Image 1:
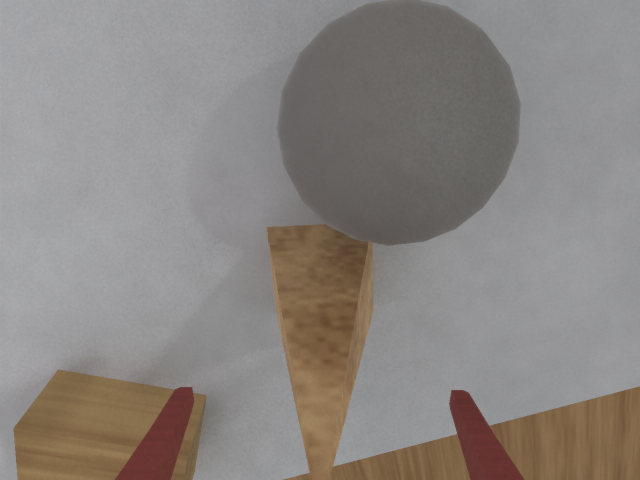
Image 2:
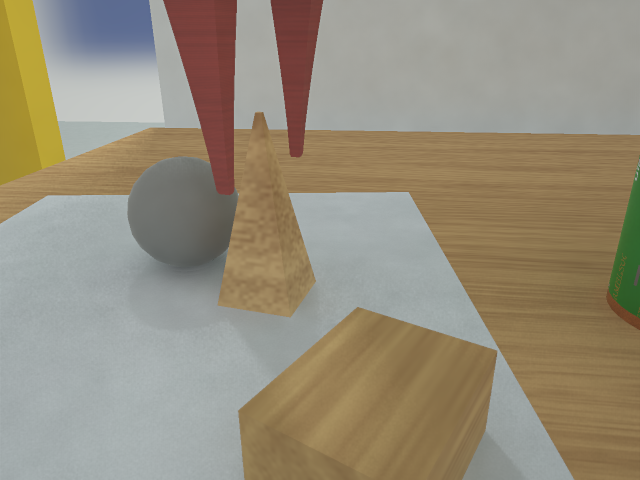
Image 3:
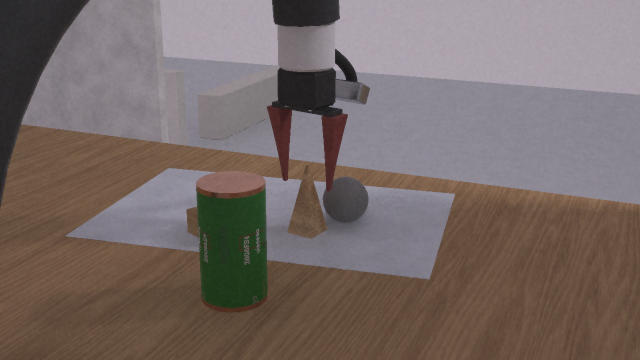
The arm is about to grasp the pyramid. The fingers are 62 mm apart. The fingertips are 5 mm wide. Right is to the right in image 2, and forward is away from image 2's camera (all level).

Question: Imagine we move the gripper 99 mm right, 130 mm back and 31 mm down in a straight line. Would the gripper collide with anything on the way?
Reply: No
